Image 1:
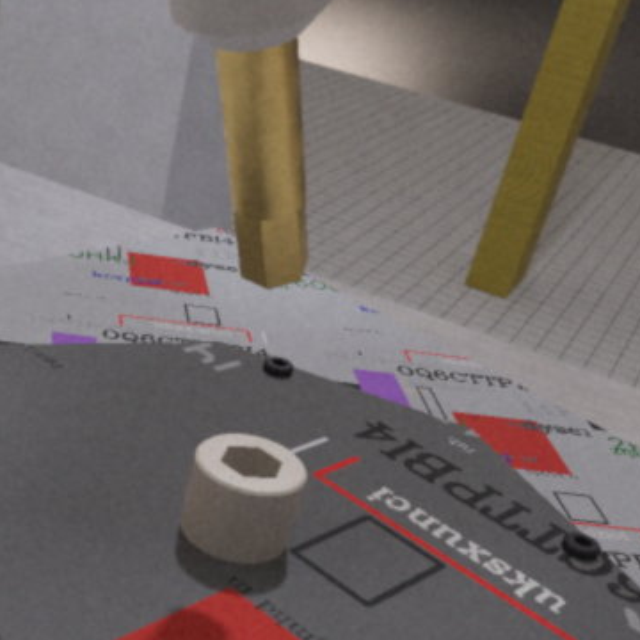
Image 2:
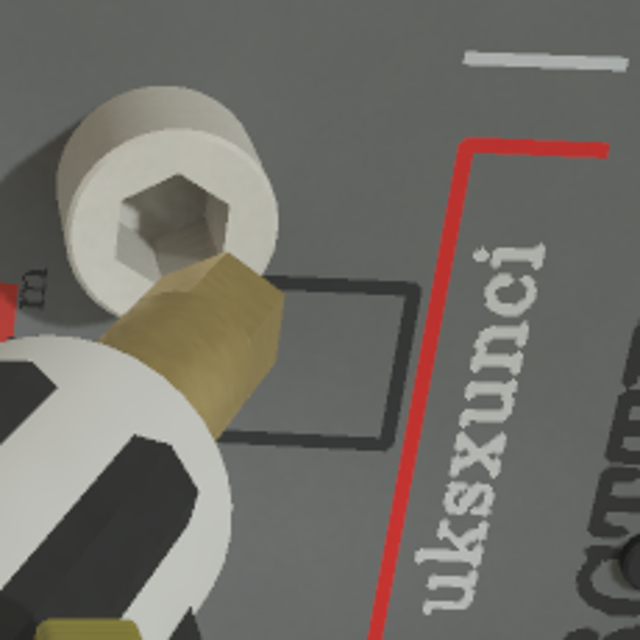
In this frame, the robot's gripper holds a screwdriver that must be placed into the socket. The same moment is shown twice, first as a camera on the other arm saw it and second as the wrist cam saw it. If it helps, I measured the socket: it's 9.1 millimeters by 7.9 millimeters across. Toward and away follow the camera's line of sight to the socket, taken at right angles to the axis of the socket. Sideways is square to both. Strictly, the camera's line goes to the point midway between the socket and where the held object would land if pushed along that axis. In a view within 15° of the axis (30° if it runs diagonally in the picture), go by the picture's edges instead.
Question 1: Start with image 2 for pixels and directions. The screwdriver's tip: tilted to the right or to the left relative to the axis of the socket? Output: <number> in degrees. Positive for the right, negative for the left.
18

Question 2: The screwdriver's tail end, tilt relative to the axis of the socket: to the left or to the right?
Left

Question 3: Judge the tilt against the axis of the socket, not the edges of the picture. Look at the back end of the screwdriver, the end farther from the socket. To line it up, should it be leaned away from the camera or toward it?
Away

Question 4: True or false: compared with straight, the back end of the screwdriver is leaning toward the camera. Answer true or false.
true

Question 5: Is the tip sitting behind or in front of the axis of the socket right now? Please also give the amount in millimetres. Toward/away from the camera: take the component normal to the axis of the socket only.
3.5 mm in front

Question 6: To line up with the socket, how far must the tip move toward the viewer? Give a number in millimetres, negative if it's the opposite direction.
-3.5
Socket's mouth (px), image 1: (251,461)
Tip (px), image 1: (274,271)
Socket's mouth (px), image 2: (171,232)
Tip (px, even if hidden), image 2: (221,316)
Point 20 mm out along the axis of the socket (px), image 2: (204,336)
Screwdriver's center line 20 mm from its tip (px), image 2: (133,416)
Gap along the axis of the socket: 25.9 mm
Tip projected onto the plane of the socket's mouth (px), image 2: (176,183)
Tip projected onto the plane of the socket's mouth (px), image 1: (231,448)
